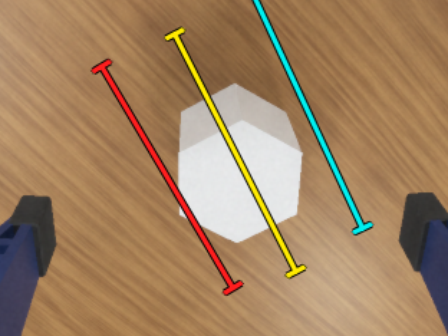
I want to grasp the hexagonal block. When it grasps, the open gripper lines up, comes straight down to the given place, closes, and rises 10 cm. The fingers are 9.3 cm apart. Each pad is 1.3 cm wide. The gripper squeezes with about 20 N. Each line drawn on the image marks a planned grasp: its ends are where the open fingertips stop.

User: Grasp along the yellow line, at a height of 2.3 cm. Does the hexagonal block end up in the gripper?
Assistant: Yes
